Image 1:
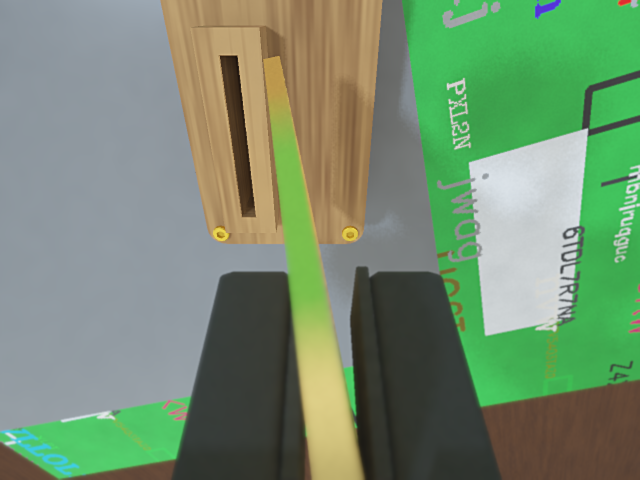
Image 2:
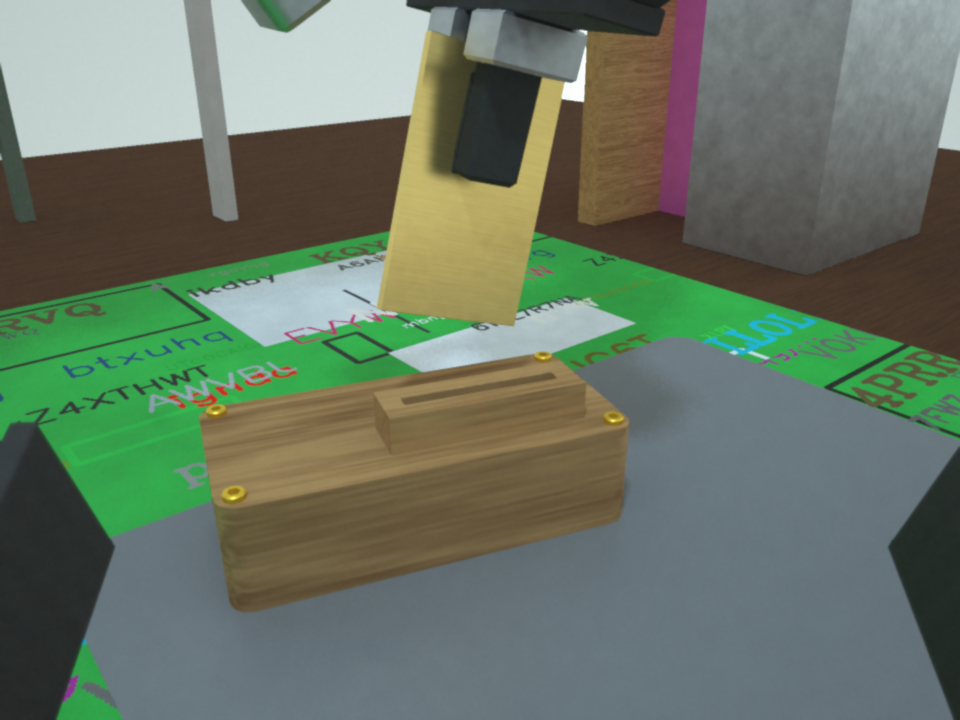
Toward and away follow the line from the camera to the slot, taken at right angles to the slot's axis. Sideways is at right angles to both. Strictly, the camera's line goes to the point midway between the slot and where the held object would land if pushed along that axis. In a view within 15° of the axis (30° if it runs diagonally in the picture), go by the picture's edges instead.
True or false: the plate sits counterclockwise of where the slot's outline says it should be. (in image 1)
True.
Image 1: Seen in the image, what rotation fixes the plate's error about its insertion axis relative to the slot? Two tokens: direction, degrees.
clockwise 8.7
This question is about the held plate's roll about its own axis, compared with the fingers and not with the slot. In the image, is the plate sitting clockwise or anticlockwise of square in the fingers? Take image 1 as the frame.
anticlockwise
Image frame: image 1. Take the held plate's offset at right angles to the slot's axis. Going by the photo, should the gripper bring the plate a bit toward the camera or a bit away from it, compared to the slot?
A bit away from the camera, 11.3 mm.
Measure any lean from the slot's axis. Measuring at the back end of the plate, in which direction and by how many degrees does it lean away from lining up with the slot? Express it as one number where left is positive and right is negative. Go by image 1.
-15.0°
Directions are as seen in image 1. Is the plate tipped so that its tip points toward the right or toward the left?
Its tip points toward the left.
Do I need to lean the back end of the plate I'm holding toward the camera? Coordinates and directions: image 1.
Yes.
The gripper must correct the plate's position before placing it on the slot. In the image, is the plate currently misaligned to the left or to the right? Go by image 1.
To the right
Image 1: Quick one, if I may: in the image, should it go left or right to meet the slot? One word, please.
left
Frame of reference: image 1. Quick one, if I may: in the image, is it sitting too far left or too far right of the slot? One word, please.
right
